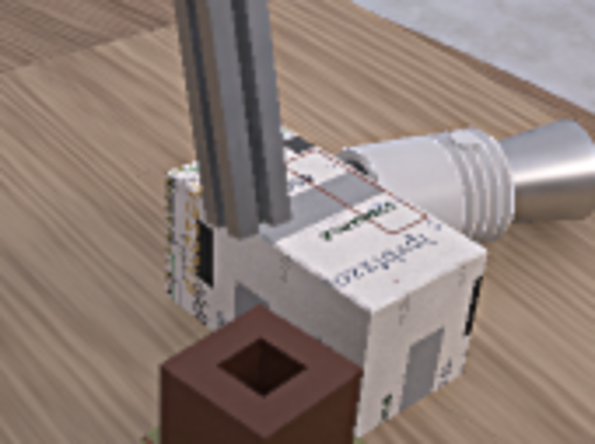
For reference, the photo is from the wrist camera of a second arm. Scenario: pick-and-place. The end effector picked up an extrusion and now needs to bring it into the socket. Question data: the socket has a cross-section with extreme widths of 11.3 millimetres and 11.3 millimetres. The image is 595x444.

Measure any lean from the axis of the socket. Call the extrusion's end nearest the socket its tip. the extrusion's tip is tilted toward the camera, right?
yes

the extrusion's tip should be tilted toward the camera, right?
no

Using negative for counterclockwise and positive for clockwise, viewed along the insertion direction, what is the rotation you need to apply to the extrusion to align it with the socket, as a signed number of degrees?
-11°

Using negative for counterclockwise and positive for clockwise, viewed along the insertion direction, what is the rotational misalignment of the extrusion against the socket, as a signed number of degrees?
+11°

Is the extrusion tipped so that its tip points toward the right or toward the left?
Its tip points toward the right.

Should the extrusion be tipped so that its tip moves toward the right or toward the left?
Its tip should move toward the left.

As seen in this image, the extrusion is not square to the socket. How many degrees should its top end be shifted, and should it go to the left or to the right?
9 degrees, to the right

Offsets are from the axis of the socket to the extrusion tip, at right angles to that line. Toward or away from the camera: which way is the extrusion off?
Away from the camera

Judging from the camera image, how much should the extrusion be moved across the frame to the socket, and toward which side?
3.6 mm toward the right

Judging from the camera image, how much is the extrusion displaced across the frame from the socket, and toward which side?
3.6 mm toward the left
